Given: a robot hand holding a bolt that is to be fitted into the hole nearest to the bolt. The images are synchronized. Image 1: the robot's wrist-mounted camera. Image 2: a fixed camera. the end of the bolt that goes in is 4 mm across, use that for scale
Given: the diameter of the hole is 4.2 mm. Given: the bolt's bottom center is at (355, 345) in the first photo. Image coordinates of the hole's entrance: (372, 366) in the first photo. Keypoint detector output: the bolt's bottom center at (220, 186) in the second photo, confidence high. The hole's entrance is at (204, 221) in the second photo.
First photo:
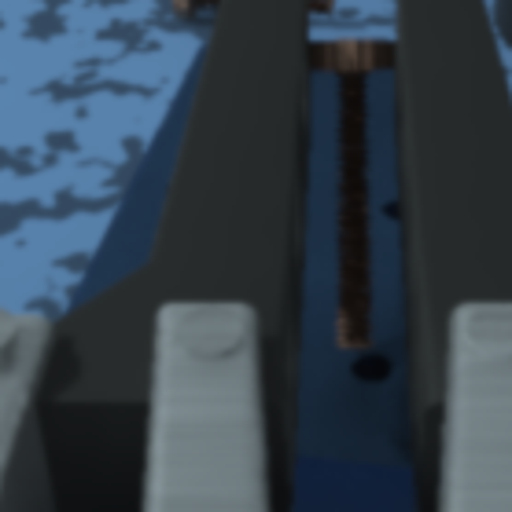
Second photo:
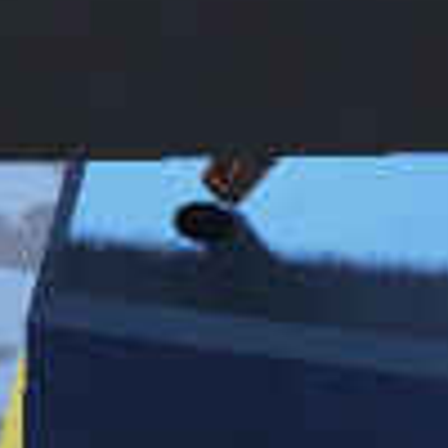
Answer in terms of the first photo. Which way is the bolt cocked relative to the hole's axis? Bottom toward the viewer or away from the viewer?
toward
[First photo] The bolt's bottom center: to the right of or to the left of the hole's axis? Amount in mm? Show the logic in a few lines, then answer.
Bottom at (355, 345), hole at (372, 366)
Gap along the axis ≈ 1.9 mm
Pushed straight in, it lands at (355, 359)
Its miss has a component of 16.8 px to the left
Scale that way ≈ 9.55 px/mm
Offset = 16.8 / 9.55 = 1.8 mm
Answer: 1.8 mm left
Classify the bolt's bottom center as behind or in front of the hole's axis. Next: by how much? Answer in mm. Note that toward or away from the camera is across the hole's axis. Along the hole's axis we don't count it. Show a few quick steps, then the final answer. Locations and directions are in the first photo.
The first photo: bottom at (355, 345), hole at (372, 366)
The second photo: bottom at (220, 186), hole at (204, 221)
Let g be the gap along the axis, d the offset away from the first photo's camera, and s the offset to the right in the first photo
s ≈ -1.8 mm
In the first photo it looks 2.1 mm out along the axis: 0.71 g + 0.7 d + 0.01 s = 2.1
In the second photo it looks 1.0 mm across the axis (right is positive): 1.0 d + 0.02 s = 1.0
Solving: g = 2.0 mm, d = 1.0 mm
Answer: 1.0 mm behind
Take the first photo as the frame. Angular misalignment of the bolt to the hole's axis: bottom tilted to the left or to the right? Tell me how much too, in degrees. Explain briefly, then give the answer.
Bottom at (355, 345)
30 mm back along its center line: (352, 59)
If it were straight, that would be at (356, 104)
The difference has a component of 6.0 px to the left
At about 10.18 px/mm, that's 6.0 / 10.18 = 0.6 mm
Its back end leans asin(0.6 / 30) = 1° that way, so its bottom points to the right
Answer: 1 degree right
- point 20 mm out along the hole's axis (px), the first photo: (374, 214)
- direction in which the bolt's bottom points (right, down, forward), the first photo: [0.01, 1.00, -0.01]
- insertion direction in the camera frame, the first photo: [0.00, 0.86, 0.51]
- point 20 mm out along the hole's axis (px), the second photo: (217, 7)
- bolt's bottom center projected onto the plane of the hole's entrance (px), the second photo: (219, 206)
